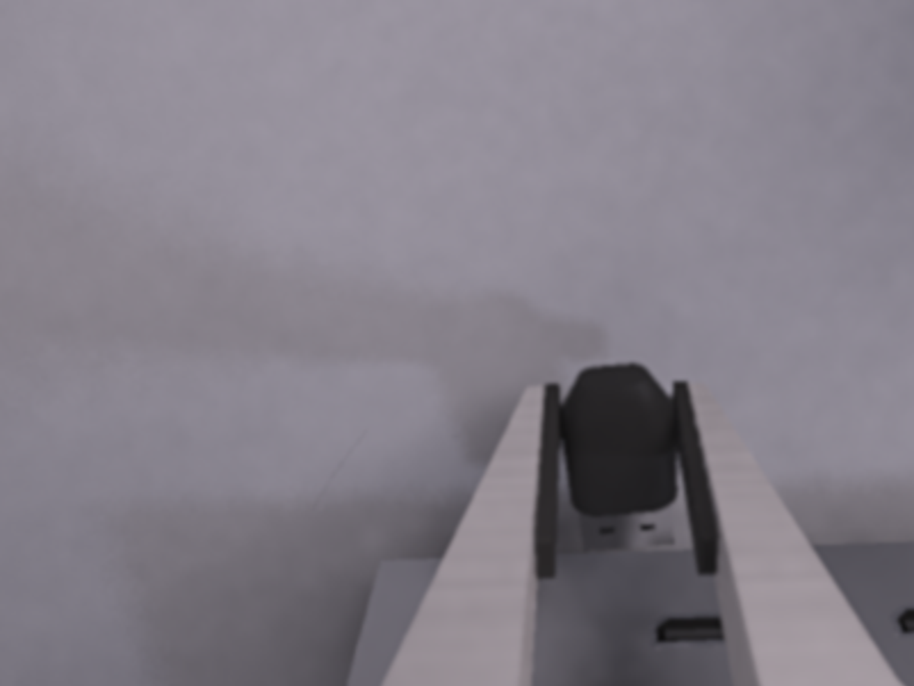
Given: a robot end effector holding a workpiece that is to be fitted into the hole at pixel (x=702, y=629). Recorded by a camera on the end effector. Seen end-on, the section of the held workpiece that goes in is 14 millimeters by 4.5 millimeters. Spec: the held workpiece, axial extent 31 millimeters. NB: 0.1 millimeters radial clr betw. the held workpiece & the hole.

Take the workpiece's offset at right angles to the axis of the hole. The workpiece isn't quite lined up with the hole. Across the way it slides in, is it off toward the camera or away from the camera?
away
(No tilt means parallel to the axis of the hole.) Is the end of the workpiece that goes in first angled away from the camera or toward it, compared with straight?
away
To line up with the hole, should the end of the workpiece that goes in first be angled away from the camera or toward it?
toward
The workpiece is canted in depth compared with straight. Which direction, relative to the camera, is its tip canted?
Away from the camera
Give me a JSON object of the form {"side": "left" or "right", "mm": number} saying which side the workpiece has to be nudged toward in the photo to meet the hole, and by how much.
{"side": "right", "mm": 11.7}
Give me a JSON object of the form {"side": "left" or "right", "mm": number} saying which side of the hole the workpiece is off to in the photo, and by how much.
{"side": "left", "mm": 11.7}
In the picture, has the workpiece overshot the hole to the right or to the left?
It has overshot to the left.
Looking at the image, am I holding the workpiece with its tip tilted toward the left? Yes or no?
No
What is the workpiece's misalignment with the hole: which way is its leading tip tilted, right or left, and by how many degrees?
Right, 3.9 degrees
